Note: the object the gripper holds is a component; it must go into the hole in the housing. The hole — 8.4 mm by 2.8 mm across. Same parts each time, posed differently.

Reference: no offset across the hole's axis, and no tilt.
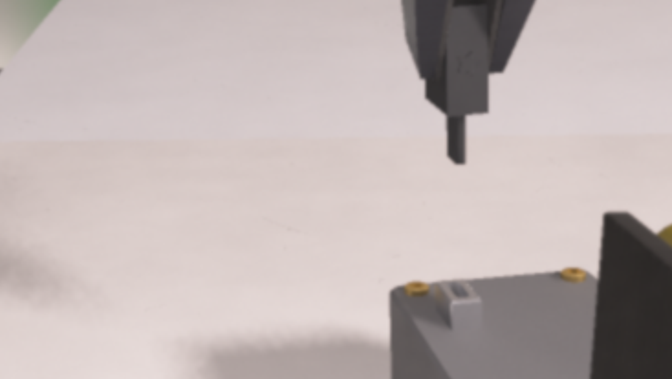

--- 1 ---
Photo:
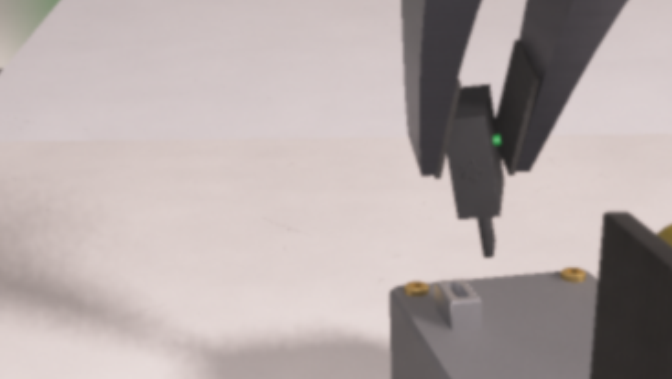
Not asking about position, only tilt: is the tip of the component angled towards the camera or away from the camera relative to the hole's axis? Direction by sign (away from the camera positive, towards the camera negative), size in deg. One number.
8
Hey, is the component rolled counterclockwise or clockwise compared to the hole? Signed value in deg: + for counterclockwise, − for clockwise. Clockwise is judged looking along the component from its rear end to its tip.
-22
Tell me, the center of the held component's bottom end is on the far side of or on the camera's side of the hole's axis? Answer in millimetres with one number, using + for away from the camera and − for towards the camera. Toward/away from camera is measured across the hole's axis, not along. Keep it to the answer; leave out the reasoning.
-1.4
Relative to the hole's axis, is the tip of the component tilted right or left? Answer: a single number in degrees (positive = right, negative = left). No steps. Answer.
8
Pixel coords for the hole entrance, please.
(458, 289)

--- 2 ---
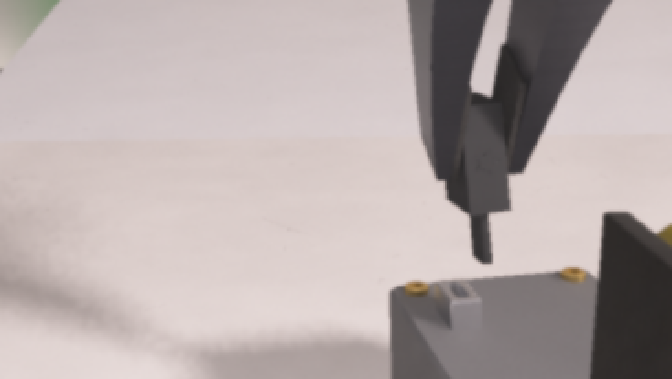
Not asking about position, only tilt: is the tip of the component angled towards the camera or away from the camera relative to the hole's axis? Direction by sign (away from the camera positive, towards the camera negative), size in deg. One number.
-5
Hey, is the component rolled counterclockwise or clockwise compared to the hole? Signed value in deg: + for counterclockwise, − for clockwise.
0
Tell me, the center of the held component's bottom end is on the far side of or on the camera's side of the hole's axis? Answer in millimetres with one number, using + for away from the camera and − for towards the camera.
-6.1
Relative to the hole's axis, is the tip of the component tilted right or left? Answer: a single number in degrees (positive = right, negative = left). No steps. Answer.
4
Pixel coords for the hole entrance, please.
(458, 289)
